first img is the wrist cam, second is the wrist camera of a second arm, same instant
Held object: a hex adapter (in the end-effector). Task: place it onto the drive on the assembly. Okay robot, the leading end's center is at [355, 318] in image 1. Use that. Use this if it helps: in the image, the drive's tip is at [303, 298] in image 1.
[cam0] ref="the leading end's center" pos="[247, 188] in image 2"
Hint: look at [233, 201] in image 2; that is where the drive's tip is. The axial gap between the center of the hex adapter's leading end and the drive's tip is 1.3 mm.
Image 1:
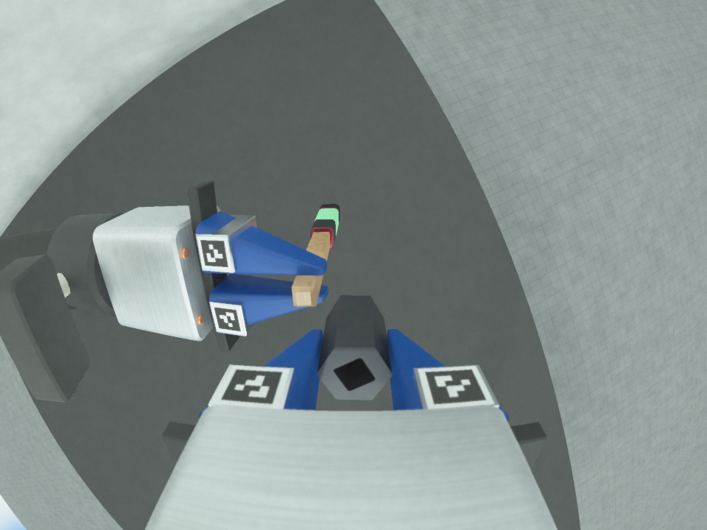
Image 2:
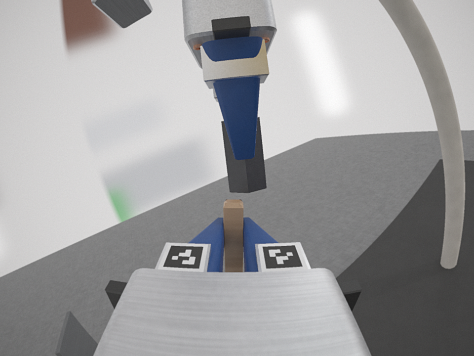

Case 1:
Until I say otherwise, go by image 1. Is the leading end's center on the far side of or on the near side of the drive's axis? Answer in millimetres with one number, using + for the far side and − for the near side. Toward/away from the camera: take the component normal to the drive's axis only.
4.2

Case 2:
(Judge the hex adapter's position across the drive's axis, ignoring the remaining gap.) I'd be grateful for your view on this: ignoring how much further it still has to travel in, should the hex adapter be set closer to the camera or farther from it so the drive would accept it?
closer

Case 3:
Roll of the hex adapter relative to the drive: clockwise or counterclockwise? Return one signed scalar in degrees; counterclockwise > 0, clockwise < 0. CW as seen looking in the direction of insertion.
29

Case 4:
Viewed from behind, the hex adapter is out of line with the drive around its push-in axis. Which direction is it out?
Counterclockwise

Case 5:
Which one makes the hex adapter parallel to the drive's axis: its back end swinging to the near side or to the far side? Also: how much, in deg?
6 degrees to the far side

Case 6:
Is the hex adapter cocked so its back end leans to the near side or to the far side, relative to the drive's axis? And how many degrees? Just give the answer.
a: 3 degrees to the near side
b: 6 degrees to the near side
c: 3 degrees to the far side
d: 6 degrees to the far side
b
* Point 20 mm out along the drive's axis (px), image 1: [294, 327]
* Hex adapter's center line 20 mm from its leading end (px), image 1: [354, 343]
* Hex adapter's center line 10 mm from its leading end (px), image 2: [246, 170]
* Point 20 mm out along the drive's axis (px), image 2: [233, 159]
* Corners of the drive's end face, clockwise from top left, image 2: [225, 199], [241, 199], [241, 203], [224, 203]
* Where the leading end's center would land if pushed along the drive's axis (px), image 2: [247, 190]
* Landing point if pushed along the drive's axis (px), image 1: [355, 316]
